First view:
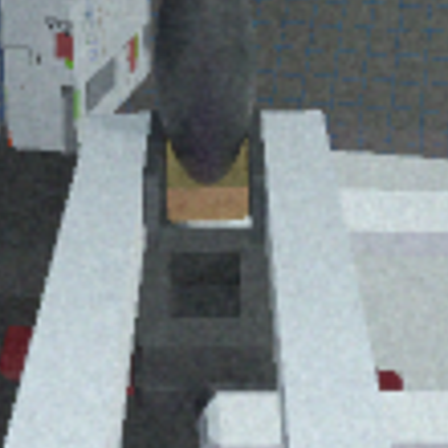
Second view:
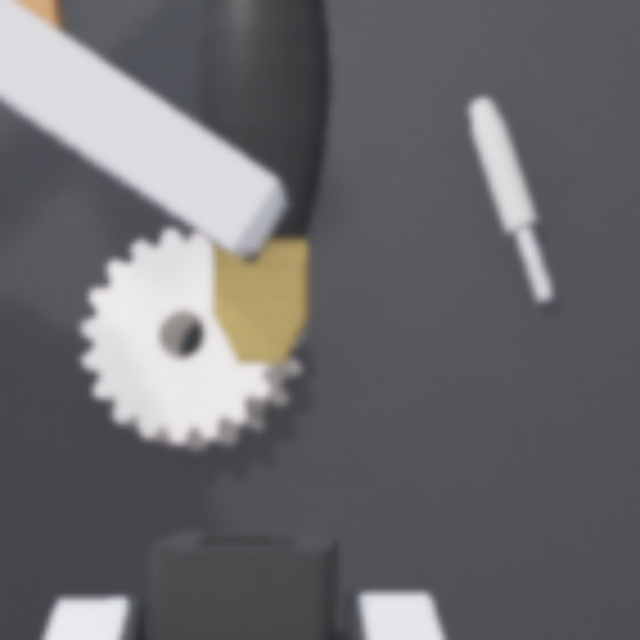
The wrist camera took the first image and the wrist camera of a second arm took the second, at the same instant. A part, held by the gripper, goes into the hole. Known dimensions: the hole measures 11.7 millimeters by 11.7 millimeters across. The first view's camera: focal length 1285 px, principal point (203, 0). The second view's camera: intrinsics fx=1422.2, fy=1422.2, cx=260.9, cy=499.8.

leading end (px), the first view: (207, 206)
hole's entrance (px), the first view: (204, 284)
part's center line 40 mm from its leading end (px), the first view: (205, 43)
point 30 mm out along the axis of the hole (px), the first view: (199, 187)
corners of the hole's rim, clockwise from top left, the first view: (168, 252), (239, 251), (240, 317), (167, 318)
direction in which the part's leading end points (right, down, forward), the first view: [0.01, 0.63, 0.77]
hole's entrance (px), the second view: (248, 541)
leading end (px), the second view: (260, 365)
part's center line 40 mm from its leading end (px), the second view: (262, 33)
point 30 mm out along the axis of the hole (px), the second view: (249, 299)
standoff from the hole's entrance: 22 mm
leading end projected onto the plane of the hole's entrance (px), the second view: (259, 542)
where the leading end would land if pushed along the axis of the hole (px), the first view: (209, 275)

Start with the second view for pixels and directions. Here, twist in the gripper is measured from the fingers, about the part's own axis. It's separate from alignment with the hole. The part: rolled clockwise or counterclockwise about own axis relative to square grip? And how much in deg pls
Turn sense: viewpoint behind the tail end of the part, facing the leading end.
counterclockwise, 2 degrees

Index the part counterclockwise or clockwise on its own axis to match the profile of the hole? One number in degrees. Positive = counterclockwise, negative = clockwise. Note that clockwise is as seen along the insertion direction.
-2

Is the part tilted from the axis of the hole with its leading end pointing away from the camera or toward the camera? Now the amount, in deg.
away, 1 degree

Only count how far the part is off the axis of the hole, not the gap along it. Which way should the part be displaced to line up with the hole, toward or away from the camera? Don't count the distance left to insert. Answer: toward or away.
away

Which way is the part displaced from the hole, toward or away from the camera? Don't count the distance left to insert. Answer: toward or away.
toward

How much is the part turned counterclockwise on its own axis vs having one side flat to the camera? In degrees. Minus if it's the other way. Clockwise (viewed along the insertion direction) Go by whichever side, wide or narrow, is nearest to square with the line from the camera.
-4

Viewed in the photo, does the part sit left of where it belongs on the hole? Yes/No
No
